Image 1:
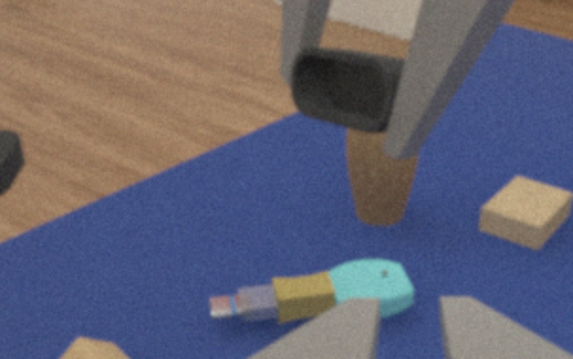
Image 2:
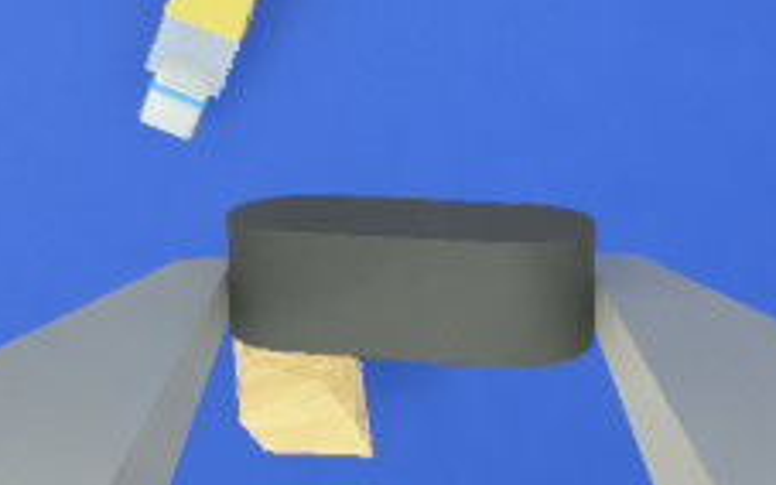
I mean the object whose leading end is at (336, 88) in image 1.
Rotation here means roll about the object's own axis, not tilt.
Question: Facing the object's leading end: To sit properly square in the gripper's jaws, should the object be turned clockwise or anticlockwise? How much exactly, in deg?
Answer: 15° clockwise
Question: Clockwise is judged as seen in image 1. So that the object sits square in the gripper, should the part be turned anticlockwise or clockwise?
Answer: Clockwise
